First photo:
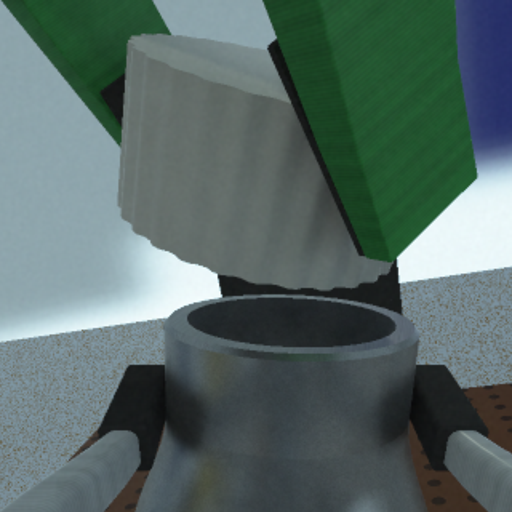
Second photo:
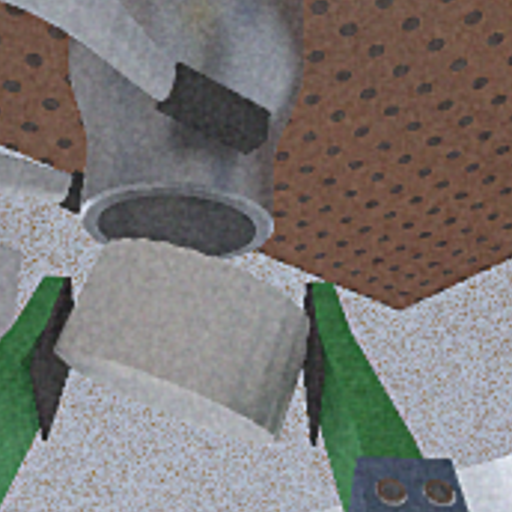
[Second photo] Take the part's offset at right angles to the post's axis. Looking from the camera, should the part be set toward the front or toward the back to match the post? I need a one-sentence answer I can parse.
It should be set toward the back.

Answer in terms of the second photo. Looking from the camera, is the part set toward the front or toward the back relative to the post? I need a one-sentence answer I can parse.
It is set toward the front.

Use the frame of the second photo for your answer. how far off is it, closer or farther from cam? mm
closer, 3 mm

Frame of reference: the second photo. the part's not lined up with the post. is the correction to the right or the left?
to the left

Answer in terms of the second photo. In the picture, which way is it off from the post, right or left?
right

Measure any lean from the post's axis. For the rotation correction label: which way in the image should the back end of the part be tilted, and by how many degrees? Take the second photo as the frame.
Right, 19°

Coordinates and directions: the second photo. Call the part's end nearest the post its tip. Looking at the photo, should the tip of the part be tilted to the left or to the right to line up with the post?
To the left.
